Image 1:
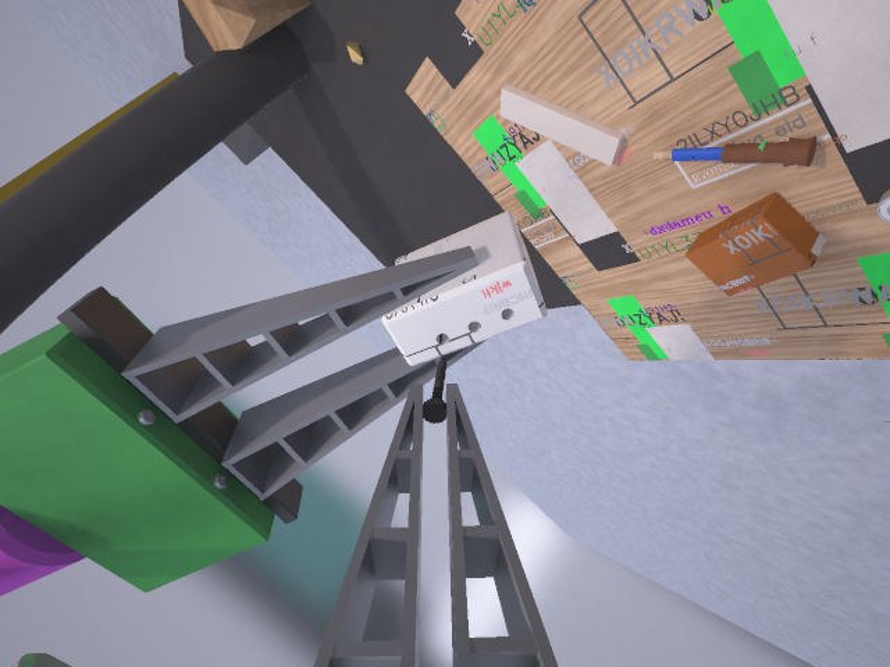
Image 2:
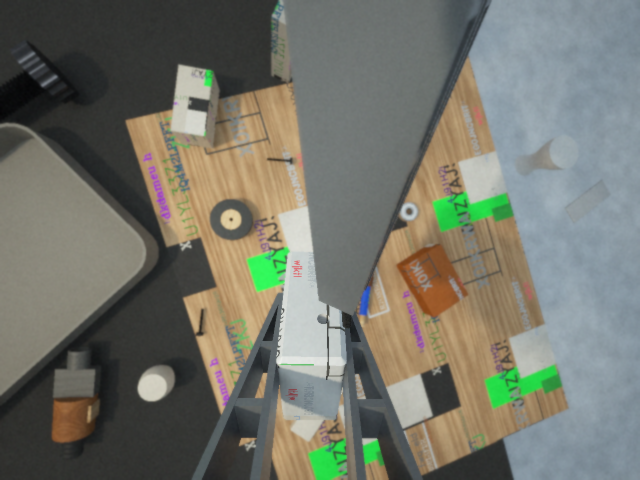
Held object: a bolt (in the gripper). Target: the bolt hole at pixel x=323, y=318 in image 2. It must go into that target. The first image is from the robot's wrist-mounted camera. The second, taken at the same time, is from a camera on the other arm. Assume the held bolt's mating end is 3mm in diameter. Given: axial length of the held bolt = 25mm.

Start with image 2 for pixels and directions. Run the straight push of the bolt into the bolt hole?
Not yet. Swing the bolt's back end 6° right, pivoting on its tip. Shift the bolt 7.7 mm left and 2.6 mm to the far side. Then slide it straight in.
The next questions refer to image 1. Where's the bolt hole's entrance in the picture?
[442, 339]
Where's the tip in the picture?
[442, 363]
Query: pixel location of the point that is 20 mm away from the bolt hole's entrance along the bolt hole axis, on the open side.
[441, 379]
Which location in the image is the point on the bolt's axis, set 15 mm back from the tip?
[438, 391]
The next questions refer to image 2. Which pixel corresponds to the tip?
[347, 324]
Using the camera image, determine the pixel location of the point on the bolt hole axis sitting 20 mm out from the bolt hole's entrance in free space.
[325, 277]
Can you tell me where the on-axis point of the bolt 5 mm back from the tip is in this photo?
[346, 315]
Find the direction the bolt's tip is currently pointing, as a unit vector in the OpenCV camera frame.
[0.06, 0.72, 0.69]
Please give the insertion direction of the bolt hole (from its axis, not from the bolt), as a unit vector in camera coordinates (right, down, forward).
[-0.04, 0.74, 0.67]
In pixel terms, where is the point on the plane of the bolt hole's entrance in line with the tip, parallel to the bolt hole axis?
[346, 328]
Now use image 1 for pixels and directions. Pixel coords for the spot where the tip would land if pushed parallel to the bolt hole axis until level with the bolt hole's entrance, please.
[442, 359]
